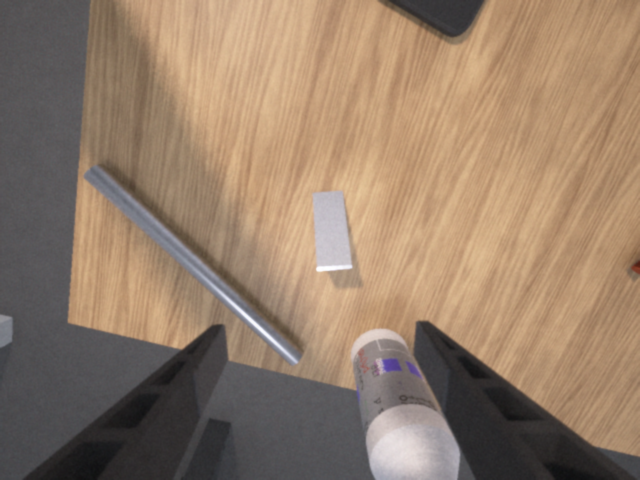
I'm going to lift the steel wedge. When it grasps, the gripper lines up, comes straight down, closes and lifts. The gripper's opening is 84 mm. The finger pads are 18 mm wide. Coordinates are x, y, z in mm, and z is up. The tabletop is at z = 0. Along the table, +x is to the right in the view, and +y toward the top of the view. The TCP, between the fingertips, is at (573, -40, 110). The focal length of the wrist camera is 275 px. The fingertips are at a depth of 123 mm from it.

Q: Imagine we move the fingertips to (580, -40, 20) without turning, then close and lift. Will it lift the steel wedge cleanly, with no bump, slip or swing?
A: No

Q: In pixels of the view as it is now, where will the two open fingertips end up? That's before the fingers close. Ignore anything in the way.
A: (273, 271) and (383, 270)

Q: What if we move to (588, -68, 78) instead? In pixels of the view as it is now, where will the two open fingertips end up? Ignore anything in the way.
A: (273, 351) and (416, 349)

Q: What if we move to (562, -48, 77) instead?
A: (226, 320) and (372, 317)

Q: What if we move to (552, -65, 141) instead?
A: (147, 454) and (378, 449)

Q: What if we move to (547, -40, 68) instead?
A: (205, 299) and (346, 297)
